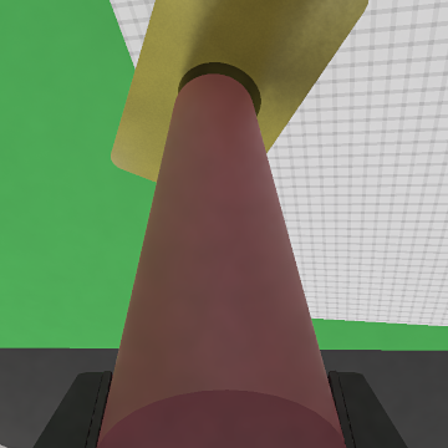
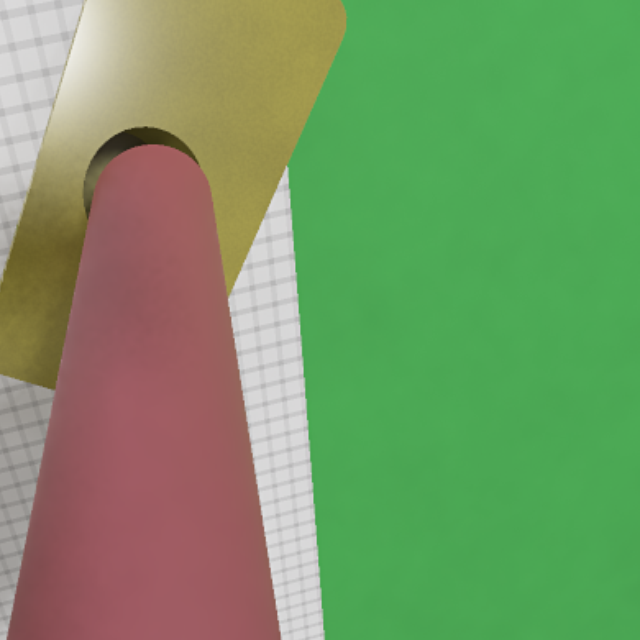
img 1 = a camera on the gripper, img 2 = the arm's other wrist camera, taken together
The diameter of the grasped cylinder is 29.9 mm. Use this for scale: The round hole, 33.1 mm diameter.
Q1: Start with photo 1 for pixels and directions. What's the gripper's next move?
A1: Tilt the grasped cylinder's back end 6° left and 21° to the far side, pivoting on its leading end. Move the grasped cylinder 1.8 mm to the far side. Then slide it straight in.
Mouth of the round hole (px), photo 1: (218, 99)
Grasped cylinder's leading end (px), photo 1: (213, 114)
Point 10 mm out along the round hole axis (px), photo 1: (214, 115)
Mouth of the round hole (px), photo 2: (144, 195)
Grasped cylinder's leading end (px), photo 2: (152, 206)
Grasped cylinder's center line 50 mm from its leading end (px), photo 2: (150, 320)
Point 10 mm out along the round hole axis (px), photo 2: (151, 198)
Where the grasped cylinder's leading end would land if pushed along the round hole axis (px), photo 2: (144, 202)
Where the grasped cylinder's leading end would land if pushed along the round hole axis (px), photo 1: (218, 95)
